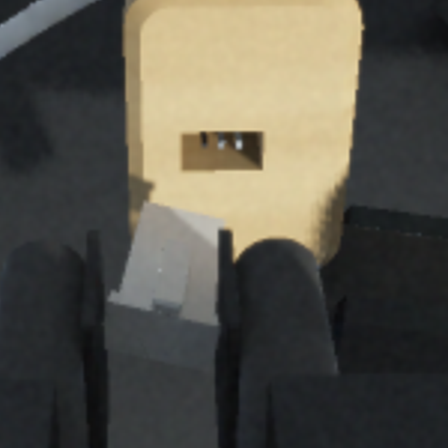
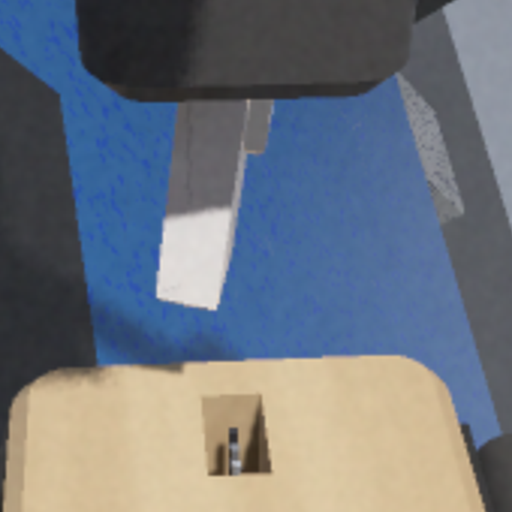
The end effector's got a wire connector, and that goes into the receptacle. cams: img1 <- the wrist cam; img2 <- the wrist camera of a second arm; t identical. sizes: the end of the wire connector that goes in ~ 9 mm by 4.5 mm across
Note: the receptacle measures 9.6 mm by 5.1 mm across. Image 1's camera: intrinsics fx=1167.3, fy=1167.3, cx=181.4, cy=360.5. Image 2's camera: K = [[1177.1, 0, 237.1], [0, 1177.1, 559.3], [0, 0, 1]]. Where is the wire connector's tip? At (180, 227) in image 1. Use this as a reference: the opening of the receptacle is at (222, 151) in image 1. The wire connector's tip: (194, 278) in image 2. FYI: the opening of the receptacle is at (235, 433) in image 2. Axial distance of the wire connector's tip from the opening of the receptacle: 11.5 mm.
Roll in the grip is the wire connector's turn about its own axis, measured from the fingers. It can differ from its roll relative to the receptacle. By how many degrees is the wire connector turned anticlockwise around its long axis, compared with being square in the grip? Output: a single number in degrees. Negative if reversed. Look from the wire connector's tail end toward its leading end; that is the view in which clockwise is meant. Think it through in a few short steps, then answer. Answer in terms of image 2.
Across its leading end, its midline runs from (165, 272) to (223, 284)
Square in the fingers, that would run from (165, 275) to (223, 280)
So it's rolled about 12° clockwise
So: -12

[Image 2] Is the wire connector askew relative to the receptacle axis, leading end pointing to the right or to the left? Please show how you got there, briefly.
Leading end at (194, 278)
10 mm back along its center line: (211, 152)
If it were straight, that would be at (192, 158)
The difference has a component of 19.0 px to the right
At about 14.22 px/mm, that's 19.0 / 14.22 = 1.3 mm
Its tail end leans asin(1.3 / 10) = 7° that way, so its leading end points to the left
So: left

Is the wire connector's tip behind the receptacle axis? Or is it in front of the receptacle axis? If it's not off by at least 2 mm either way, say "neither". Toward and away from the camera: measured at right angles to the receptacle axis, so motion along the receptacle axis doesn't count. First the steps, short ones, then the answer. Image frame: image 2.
Image 2: leading end at (194, 278), receptacle at (235, 433)
Image 1: leading end at (180, 227), receptacle at (222, 151)
Let g be the gap along the axis, d the offset away from image 2's camera, and s the offset to the right in image 2
s ≈ -3.2 mm
In image 2 it looks 11.7 mm out along the axis: 0.74 g + 0.68 d + 0.02 s = 11.7
In image 1 it looks -5.3 mm across the axis (right is positive): -0.98 d + 0.17 s = -5.3
Solving: g = 11.4 mm, d = 4.9 mm
So: behind

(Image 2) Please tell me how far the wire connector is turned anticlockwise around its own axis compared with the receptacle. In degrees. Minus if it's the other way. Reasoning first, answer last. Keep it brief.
Across its leading end, its midline runs from (165, 272) to (223, 284)
Matched to the receptacle, that would run from (165, 275) to (223, 281)
So it's rolled about 12° clockwise
So: -12

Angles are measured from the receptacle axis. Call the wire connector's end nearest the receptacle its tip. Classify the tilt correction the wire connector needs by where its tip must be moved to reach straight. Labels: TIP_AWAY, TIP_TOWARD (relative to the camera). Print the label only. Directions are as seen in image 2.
TIP_AWAY

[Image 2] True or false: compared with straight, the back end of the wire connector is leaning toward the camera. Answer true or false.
false

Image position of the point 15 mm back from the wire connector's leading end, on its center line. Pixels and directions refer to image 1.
(168, 291)

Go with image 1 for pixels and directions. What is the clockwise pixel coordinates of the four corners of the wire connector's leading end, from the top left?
(144, 199), (225, 218), (216, 254), (136, 236)

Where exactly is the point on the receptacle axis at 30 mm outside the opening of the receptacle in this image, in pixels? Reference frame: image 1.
(237, 306)

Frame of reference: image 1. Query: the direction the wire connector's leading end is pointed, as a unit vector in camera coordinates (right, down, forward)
[0.08, -0.51, 0.85]

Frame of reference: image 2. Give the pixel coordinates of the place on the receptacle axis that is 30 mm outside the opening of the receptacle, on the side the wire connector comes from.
(240, 74)

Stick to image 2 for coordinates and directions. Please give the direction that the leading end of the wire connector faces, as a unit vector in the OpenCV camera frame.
[-0.14, 0.73, 0.66]

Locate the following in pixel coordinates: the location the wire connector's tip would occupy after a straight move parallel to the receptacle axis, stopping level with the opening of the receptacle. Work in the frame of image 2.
(196, 394)

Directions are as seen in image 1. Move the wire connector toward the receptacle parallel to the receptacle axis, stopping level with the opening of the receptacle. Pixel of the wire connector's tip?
(178, 173)
